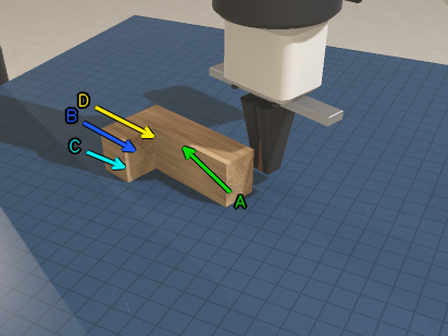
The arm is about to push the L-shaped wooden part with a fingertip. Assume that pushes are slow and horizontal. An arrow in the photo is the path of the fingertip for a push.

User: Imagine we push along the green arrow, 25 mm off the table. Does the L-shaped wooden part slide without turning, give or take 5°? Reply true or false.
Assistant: false
